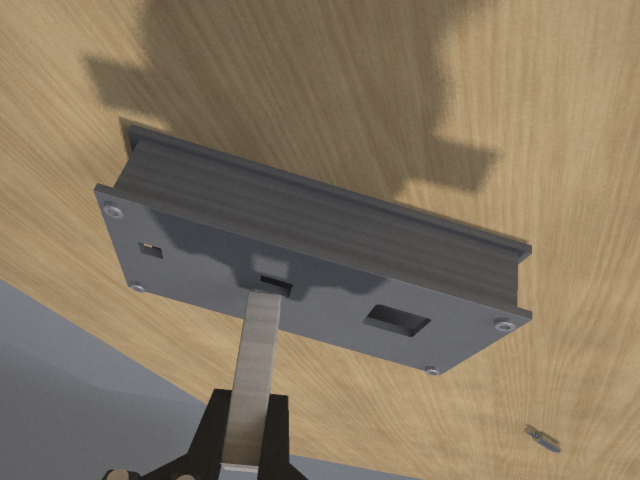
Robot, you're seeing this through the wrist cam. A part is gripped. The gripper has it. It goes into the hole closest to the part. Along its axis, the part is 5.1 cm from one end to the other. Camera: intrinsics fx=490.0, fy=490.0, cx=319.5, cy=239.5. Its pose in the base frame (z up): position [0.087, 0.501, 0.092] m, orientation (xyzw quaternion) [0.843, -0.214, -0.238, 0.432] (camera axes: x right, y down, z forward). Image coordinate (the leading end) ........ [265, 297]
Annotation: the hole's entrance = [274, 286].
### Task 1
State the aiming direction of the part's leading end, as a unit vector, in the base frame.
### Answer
[-0.10, 0.10, -0.99]
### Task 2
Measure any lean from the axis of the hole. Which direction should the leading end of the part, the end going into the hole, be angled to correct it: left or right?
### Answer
right
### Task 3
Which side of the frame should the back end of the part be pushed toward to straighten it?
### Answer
Left
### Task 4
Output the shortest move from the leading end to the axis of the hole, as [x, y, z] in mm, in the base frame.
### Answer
[2.1, -0.7, 0.0]
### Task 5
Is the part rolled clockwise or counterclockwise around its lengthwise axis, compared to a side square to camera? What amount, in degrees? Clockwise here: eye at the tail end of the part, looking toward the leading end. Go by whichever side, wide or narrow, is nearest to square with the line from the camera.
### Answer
counterclockwise, 4°
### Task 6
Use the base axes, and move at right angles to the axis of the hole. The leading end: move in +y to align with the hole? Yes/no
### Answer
no
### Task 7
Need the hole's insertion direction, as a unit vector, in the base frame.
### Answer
[0.00, 0.00, -1.00]
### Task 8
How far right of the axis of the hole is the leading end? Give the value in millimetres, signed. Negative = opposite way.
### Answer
-2
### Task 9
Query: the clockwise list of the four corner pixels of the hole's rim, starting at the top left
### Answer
[260, 274], [293, 284], [288, 297], [257, 288]
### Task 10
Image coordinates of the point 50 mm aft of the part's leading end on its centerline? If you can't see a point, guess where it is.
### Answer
[241, 467]
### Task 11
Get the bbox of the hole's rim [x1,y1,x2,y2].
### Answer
[257, 274, 293, 297]
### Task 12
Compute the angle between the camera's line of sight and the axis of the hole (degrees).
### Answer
66°
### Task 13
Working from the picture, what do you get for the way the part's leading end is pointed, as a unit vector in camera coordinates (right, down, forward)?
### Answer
[0.07, -0.86, 0.50]
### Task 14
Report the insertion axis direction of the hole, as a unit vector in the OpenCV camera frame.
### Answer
[0.22, -0.83, 0.51]
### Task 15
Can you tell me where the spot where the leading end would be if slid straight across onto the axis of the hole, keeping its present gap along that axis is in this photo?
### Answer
[271, 298]
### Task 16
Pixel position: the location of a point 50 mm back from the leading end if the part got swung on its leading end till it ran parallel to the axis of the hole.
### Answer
[214, 462]
